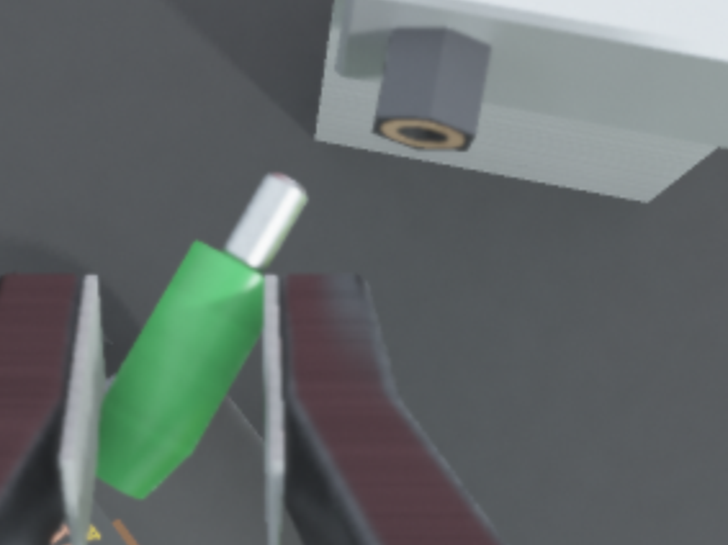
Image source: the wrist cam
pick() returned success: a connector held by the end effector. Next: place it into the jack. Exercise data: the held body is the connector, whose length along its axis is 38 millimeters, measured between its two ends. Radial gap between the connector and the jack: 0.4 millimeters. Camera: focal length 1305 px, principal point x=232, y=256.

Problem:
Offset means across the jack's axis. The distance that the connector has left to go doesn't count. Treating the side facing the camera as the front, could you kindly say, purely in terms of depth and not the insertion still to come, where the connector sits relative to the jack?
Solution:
In front of it
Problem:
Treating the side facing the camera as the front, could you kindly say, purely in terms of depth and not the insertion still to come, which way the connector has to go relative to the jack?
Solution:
Toward the back
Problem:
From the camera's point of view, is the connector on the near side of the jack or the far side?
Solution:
The near side.
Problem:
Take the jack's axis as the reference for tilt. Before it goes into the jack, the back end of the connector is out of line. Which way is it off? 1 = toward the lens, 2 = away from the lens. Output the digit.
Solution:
2
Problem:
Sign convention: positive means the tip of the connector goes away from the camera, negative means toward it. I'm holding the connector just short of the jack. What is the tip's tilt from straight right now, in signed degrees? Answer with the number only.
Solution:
-6
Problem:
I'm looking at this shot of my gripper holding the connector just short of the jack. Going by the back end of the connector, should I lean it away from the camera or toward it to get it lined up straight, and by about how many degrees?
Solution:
Toward the camera, 6°
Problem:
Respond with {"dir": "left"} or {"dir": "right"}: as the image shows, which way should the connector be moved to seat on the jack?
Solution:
{"dir": "right"}
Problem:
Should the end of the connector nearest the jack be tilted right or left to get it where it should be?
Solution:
left
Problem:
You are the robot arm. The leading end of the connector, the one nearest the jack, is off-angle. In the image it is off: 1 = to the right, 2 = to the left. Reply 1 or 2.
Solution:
1
